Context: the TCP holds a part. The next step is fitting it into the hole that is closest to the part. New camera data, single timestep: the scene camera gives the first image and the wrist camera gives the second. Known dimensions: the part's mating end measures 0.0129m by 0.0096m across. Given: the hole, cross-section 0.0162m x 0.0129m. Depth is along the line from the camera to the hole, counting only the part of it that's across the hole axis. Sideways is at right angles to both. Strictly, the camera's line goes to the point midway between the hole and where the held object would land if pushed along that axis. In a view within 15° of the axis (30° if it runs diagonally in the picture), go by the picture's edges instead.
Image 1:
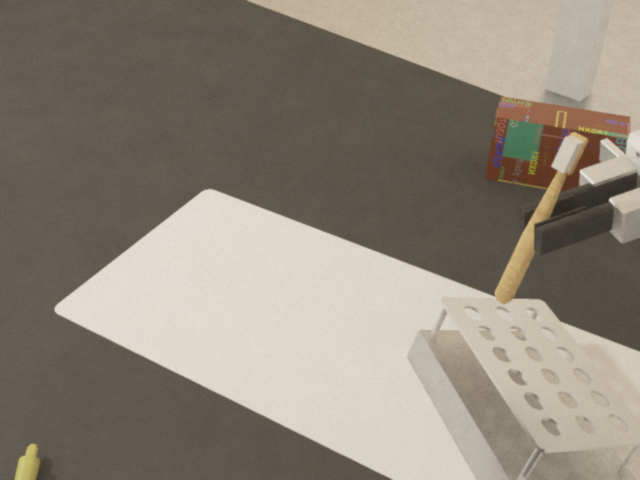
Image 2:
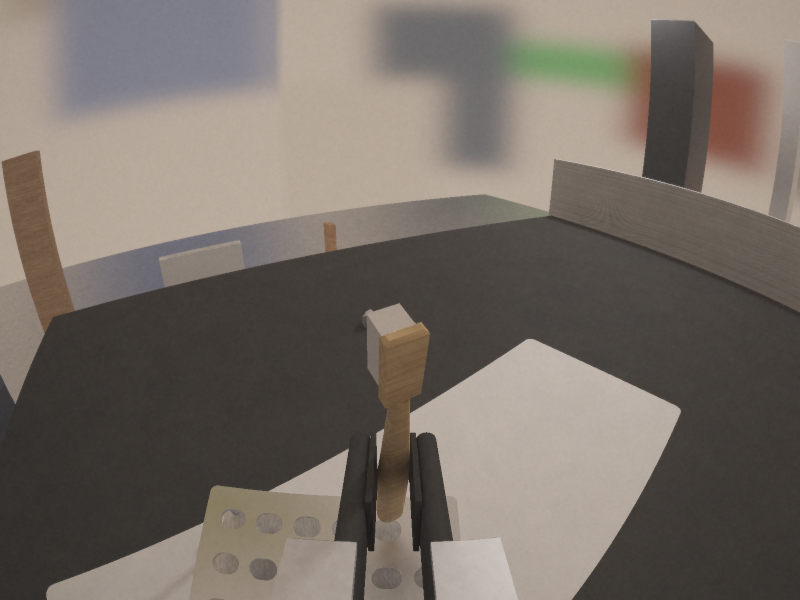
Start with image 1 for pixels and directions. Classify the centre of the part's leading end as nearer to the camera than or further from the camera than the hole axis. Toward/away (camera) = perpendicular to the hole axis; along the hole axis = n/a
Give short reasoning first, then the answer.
Image 1: leading end at (501, 301), hole at (487, 333)
Image 2: leading end at (389, 514), hole at (386, 530)
Let g be the gap along the axis, d the offset away from image 1's camera, and s the offset to the right in image 1
s ≈ -1.6 mm
In image 1 it looks 24.6 mm out along the axis: 0.85 g + 0.53 d = 24.6
In image 2 it looks 7.9 mm out along the axis: 0.27 g - 0.71 d - 0.65 s = 7.9
Solving: g = 28.3 mm, d = 1.1 mm
Answer: further
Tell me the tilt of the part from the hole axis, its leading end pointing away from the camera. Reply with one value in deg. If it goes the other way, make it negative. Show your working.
If it were straight, the part would be seen about 60° from end-on
It's seen about 62° from end-on
Its rear end leans 62 - 60 = 2° further from the camera, so its leading end points nearer to the camera
Answer: -2
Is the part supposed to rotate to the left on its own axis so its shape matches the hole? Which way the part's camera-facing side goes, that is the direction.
yes
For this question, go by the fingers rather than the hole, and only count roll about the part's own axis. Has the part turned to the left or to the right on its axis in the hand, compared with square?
right
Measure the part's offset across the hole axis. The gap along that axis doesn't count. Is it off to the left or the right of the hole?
left
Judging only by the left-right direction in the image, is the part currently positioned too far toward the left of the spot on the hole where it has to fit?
Yes
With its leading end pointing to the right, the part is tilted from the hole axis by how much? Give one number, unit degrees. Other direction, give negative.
1
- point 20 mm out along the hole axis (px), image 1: (498, 311)
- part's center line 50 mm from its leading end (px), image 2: (393, 476)
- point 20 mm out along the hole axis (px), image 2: (386, 520)
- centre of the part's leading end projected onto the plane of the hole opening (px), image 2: (390, 529)
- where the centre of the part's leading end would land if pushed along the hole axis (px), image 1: (485, 331)
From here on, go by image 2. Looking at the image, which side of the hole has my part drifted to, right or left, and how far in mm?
Right, 2.0 mm
